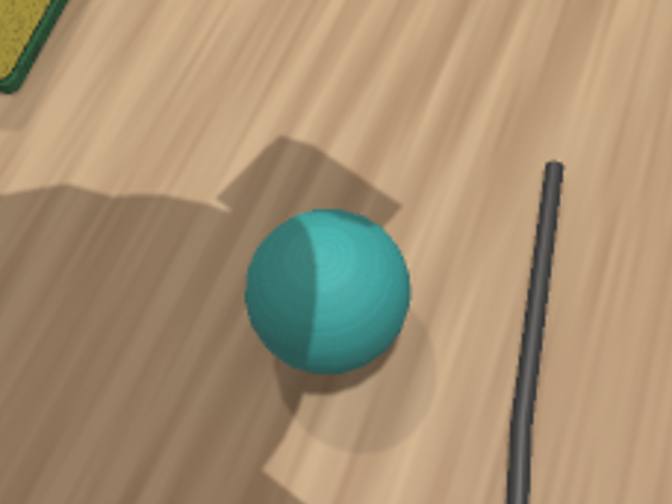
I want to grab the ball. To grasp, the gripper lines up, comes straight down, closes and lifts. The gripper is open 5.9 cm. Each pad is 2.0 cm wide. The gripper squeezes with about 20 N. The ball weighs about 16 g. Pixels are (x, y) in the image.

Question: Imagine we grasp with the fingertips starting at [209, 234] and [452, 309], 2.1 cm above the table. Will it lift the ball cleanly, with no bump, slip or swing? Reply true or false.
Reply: true
